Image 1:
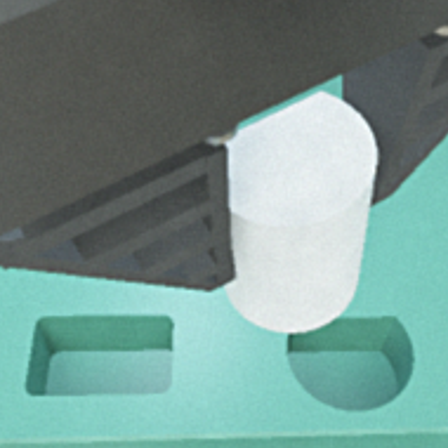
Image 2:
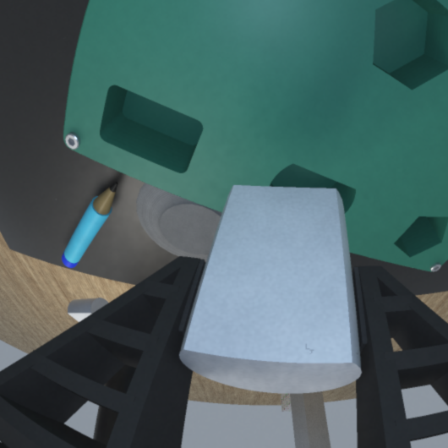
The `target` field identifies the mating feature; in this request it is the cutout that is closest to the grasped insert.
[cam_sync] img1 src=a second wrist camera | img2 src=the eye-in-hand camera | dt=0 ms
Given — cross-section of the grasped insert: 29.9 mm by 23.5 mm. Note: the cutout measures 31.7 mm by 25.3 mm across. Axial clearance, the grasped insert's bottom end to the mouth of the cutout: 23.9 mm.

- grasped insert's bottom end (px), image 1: [290, 270]
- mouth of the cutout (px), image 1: [350, 350]
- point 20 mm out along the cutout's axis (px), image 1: [365, 309]
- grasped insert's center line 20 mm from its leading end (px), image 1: [289, 220]
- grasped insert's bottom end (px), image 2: [284, 213]
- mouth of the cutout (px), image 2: [312, 197]
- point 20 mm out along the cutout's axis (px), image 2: [321, 238]
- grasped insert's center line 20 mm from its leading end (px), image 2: [278, 278]
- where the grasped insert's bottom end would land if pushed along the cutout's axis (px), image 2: [280, 163]
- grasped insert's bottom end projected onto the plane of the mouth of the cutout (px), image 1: [281, 323]

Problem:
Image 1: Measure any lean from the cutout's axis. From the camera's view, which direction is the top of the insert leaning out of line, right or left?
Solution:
Left

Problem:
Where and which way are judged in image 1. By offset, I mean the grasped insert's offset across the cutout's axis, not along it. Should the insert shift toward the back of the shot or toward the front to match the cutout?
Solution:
Toward the front

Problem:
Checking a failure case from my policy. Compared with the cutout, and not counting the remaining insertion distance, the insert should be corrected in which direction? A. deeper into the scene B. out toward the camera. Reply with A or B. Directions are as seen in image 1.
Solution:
B

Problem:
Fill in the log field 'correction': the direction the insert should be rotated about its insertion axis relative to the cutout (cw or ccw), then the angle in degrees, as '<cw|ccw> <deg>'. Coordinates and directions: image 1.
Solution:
cw 28

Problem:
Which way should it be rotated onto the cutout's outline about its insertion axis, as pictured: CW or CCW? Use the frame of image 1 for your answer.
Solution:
CW

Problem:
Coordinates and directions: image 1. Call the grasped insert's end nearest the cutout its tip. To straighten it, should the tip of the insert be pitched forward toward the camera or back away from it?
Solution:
The tip should be pitched forward toward the camera.

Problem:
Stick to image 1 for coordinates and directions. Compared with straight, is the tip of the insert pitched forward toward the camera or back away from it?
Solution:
The tip is pitched back away from the camera.
